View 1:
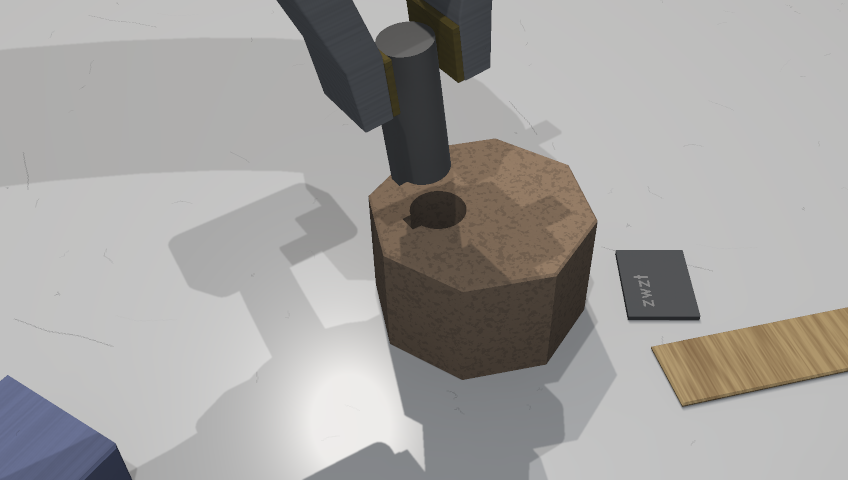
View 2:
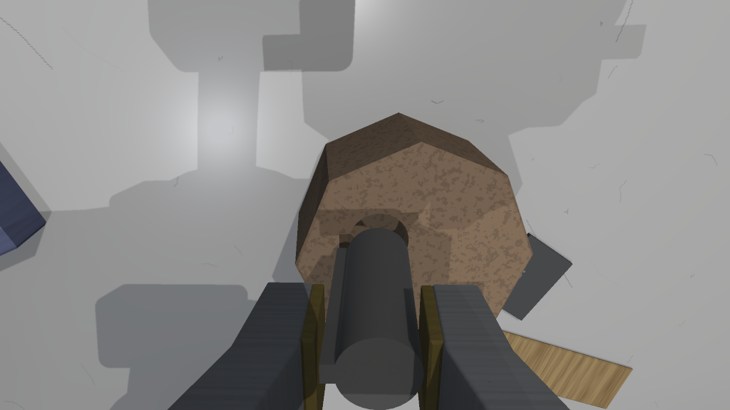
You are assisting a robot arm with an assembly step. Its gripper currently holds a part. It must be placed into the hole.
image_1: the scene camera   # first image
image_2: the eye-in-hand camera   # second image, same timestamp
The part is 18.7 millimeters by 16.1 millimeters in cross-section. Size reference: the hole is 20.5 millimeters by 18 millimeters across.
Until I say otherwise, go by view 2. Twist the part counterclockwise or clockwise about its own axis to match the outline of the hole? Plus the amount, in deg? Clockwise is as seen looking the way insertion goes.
0°
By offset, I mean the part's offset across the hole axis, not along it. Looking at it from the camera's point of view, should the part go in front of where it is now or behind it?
behind
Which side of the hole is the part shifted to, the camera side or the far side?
The camera side, 4.2 mm.
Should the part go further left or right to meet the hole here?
right
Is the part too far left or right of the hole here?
left
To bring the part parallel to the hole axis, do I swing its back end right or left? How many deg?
6° right
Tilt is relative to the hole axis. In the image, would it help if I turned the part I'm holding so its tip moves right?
No
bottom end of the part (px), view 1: (424, 166)
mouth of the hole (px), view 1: (438, 209)
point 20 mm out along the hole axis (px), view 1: (437, 159)
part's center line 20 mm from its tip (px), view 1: (416, 115)
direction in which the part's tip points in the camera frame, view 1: [0.11, 0.67, 0.73]
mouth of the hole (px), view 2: (378, 241)
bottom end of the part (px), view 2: (377, 255)
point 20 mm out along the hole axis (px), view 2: (387, 275)
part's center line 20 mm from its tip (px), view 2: (378, 296)
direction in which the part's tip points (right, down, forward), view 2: [0.01, -0.37, 0.93]
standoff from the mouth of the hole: 16.0 mm
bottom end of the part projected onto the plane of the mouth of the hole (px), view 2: (371, 230)
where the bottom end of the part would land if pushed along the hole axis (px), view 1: (425, 205)
